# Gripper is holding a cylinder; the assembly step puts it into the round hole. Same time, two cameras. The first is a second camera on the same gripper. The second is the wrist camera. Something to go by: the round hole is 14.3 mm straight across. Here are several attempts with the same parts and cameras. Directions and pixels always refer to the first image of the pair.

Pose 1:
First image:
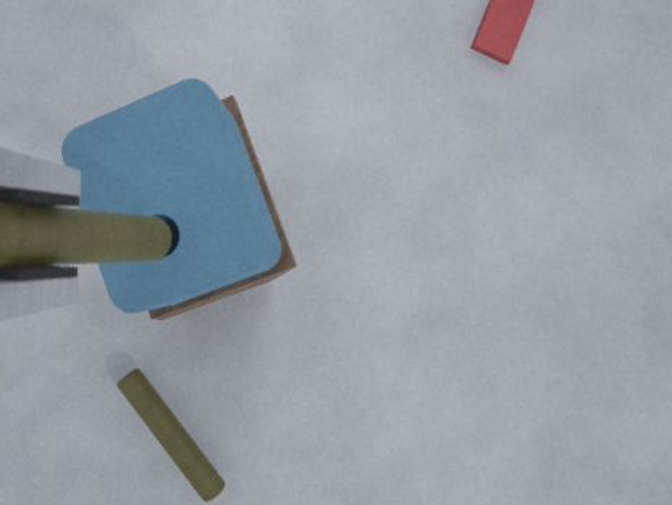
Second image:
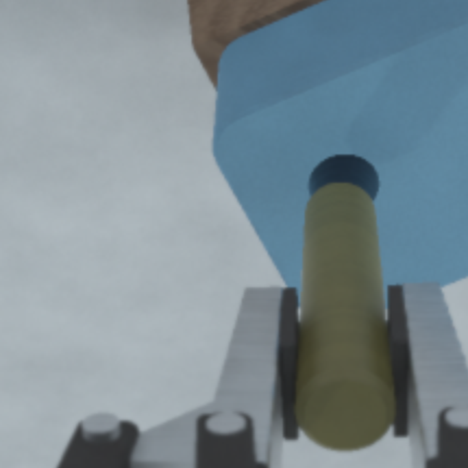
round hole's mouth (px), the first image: [158, 236]
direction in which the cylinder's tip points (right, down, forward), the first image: [0.35, -0.02, 0.94]
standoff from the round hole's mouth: 8 mm

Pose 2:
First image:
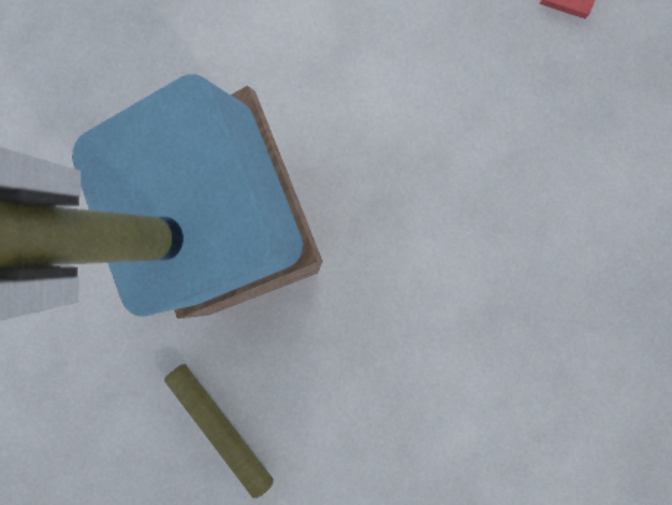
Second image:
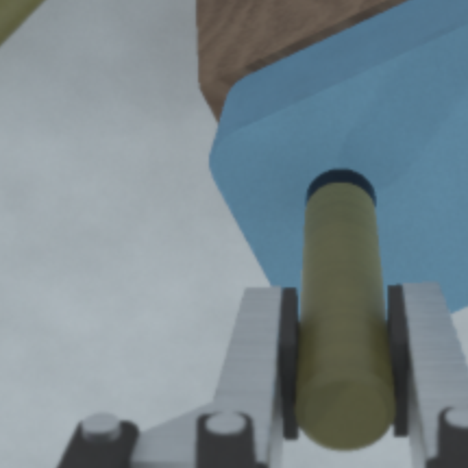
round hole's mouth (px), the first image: [163, 238]
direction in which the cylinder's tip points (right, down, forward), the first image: [0.35, -0.02, 0.94]
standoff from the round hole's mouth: 6 mm

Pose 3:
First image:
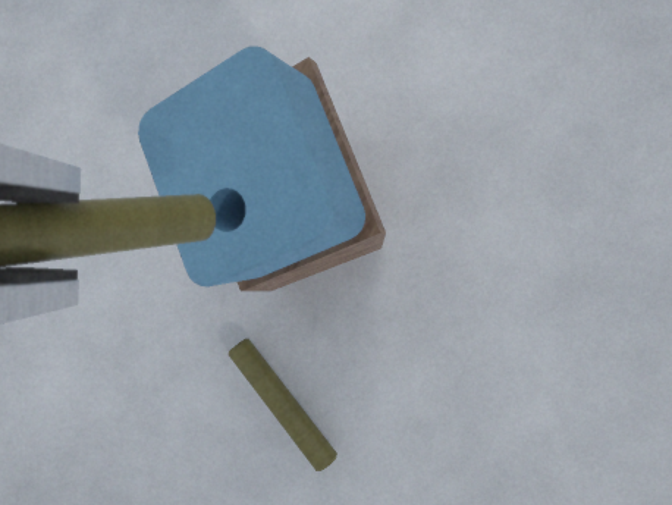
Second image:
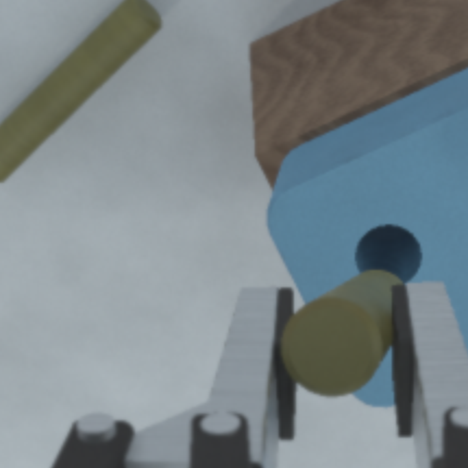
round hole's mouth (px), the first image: [226, 210]
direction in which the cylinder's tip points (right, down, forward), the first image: [0.68, -0.12, 0.73]
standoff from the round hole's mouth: 20 mm

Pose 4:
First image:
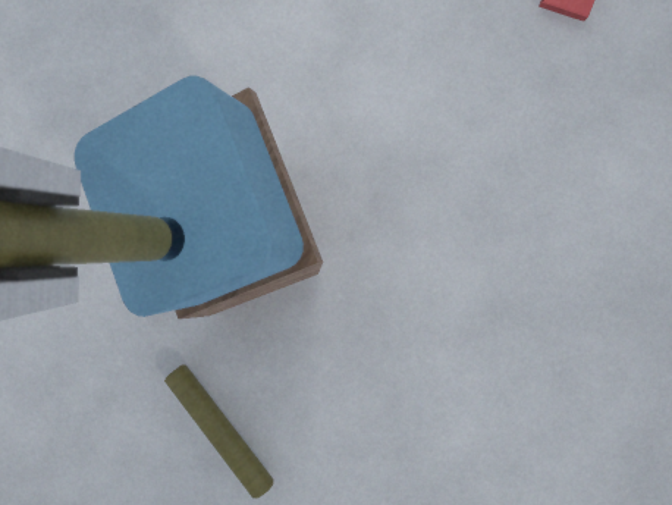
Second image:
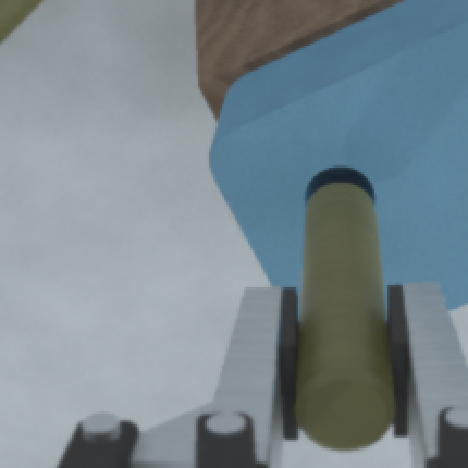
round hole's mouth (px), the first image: [165, 239]
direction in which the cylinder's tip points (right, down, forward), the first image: [0.35, -0.02, 0.94]
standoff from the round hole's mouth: 7 mm
